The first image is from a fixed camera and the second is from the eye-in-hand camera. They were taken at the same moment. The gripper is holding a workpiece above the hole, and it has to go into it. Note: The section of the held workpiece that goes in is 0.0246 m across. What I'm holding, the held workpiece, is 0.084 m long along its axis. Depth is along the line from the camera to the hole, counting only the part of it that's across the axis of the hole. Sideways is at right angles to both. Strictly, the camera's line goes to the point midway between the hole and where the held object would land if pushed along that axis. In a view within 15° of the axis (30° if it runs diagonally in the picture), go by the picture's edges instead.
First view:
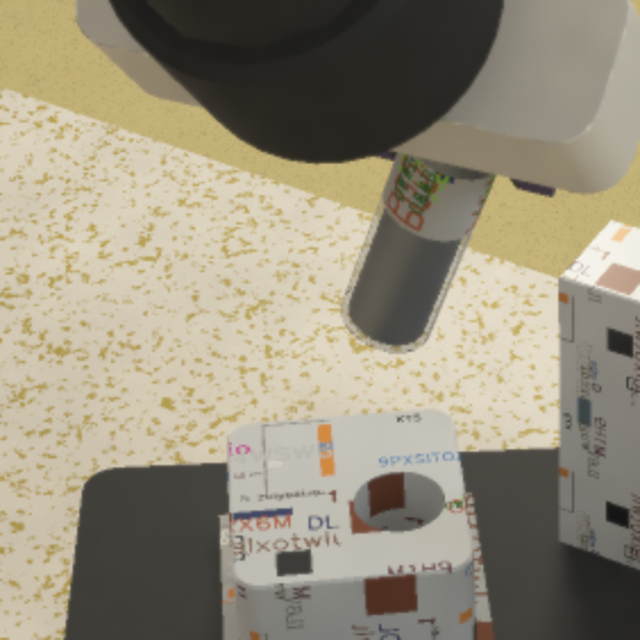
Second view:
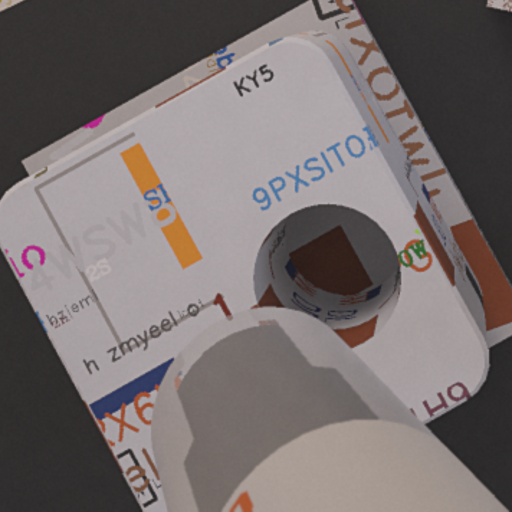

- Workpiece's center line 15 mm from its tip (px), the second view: x=285, y=460
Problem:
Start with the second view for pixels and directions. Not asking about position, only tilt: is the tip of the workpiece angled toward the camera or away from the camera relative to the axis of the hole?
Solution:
Away
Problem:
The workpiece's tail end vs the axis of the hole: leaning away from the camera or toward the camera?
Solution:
Toward
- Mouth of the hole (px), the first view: x=399, y=501
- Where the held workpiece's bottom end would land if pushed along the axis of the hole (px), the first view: x=395, y=500
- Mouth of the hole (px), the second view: x=327, y=278
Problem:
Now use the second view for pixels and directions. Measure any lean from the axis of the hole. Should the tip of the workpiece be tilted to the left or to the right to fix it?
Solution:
The tip should be tilted to the right.
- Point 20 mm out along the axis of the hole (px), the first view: x=396, y=446
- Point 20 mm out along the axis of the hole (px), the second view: x=313, y=311
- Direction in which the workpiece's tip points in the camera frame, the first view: [-0.33, 0.66, 0.68]
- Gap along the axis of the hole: 62 mm
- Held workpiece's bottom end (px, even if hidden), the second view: x=259, y=413
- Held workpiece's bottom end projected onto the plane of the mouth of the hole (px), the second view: x=320, y=278
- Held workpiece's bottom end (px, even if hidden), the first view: x=384, y=321
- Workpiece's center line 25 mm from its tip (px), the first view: x=411, y=253
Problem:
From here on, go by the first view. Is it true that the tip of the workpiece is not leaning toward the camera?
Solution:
Yes
